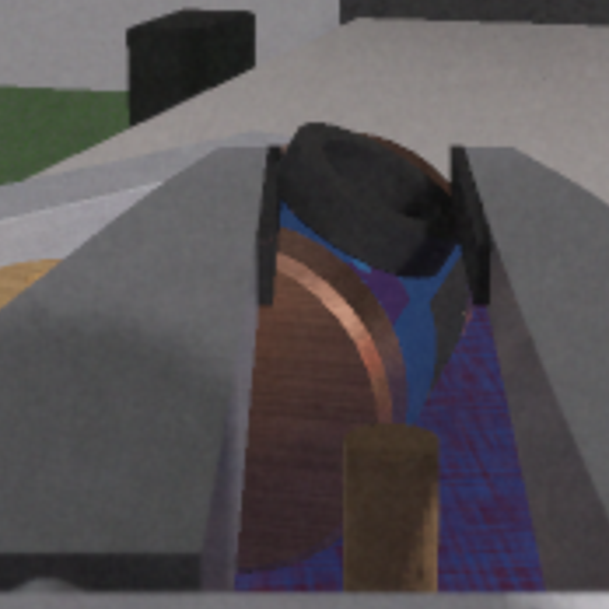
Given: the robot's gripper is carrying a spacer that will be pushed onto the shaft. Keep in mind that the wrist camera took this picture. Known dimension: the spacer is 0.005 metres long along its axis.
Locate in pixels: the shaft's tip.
(391, 441)
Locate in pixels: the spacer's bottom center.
(356, 220)
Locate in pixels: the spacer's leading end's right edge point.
(440, 264)
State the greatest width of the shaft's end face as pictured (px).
96 px
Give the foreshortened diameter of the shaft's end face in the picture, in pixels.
36 px
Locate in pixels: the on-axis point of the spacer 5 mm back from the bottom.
(380, 181)
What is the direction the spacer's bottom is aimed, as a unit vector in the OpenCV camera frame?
[-0.49, 0.81, 0.33]
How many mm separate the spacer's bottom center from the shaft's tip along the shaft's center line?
25.9 mm
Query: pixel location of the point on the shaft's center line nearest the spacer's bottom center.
(393, 210)
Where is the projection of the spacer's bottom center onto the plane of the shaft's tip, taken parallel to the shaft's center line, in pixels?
(355, 456)
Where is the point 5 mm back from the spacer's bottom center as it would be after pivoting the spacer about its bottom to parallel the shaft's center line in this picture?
(356, 172)
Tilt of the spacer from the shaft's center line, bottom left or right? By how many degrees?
Left, 30°
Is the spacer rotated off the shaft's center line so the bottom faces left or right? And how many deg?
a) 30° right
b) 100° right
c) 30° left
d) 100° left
c
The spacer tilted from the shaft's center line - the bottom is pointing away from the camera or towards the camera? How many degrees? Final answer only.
Away, 9°
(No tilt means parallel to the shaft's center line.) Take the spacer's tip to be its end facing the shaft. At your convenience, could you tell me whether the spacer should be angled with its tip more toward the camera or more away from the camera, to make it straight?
Toward
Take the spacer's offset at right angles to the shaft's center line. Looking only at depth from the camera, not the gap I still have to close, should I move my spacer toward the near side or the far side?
Toward the far side.
